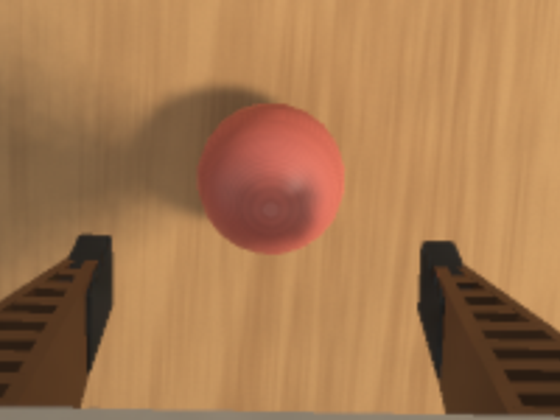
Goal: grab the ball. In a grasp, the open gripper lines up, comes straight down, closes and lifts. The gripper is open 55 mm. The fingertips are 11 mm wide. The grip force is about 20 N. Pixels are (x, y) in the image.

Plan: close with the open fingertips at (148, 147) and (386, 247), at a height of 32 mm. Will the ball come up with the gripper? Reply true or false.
false
